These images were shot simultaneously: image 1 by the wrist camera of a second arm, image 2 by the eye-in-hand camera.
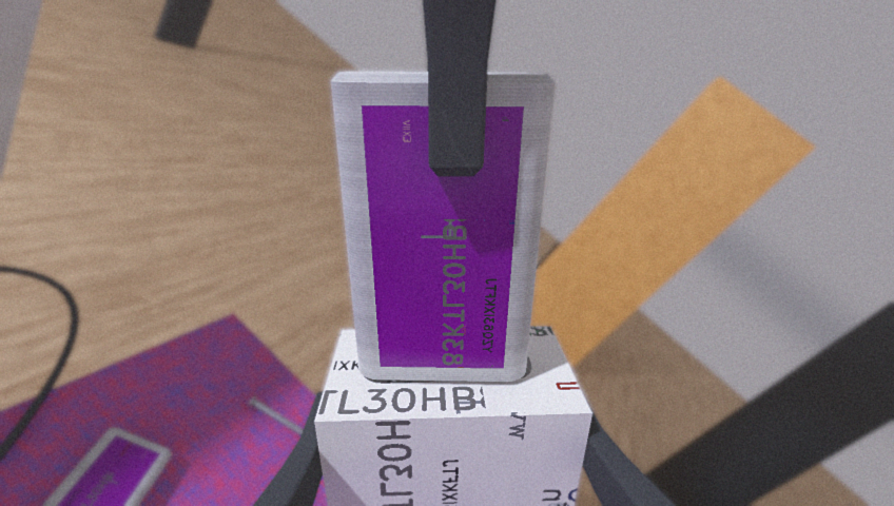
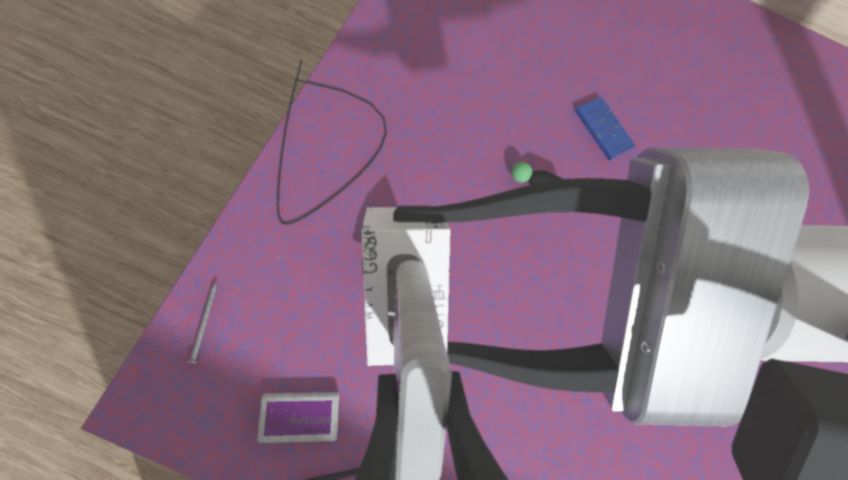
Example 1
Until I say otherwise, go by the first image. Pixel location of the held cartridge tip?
[442, 367]
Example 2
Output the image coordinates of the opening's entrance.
[447, 362]
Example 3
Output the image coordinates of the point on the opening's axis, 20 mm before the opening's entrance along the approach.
[447, 292]
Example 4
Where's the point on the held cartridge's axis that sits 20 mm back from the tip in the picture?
[442, 296]
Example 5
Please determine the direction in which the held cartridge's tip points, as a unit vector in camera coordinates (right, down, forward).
[-0.01, 0.91, 0.42]
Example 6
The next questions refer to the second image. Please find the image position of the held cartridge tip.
[410, 306]
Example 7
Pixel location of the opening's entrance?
[404, 303]
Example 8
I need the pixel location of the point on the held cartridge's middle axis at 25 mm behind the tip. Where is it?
[413, 340]
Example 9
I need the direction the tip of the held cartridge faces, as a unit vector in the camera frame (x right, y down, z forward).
[-0.08, -0.31, 0.95]
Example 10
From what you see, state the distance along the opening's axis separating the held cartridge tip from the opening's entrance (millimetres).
0.2
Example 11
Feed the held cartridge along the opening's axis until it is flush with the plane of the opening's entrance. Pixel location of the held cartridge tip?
[410, 305]
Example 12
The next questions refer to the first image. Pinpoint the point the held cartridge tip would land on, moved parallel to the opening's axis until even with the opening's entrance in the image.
[442, 368]
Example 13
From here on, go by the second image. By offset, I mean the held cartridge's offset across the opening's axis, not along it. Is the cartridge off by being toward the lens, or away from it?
Away from the lens, 1.4 mm.
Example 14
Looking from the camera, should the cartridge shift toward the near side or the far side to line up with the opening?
Near side
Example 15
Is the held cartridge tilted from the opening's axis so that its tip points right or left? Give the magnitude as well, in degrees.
0 deg
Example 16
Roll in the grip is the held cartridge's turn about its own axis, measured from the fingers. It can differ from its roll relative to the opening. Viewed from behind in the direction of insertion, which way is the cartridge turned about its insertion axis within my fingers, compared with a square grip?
Clockwise
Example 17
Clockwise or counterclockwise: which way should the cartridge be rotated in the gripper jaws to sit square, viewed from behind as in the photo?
Counterclockwise
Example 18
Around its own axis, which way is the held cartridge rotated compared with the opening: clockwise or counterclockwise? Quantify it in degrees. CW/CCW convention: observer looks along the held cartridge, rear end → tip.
4 deg clockwise
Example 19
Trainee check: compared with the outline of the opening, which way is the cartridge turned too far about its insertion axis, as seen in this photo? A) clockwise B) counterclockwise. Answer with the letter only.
A
